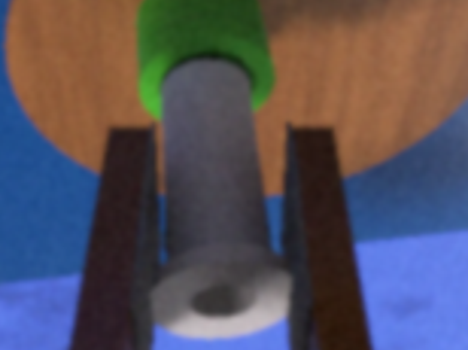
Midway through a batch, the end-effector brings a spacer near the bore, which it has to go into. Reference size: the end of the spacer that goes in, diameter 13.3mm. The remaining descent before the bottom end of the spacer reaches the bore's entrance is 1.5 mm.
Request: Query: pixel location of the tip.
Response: (205, 90)
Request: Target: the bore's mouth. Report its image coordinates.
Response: (208, 85)
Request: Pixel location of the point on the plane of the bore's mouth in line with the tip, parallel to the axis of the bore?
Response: (204, 82)
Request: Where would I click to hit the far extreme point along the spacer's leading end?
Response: (209, 118)
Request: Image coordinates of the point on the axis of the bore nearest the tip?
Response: (209, 92)
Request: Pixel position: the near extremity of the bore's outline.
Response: (204, 54)
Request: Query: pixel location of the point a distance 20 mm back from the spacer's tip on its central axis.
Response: (215, 214)
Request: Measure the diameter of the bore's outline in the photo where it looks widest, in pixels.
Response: 90 px
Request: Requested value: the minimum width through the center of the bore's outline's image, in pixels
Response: 59 px
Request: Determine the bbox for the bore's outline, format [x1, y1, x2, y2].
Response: [163, 54, 252, 114]
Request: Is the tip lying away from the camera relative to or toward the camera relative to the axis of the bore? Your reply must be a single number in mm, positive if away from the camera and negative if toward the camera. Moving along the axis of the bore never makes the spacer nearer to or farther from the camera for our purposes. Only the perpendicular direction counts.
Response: -0.7
